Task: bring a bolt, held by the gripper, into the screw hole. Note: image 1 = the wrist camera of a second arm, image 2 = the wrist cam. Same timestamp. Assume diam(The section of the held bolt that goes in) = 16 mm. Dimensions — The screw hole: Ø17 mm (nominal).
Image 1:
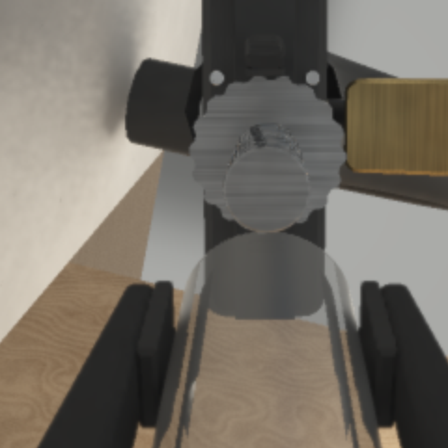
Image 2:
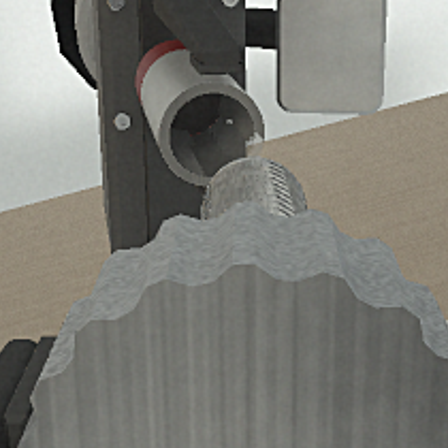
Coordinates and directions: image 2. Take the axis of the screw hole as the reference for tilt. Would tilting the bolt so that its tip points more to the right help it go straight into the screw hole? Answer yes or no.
no
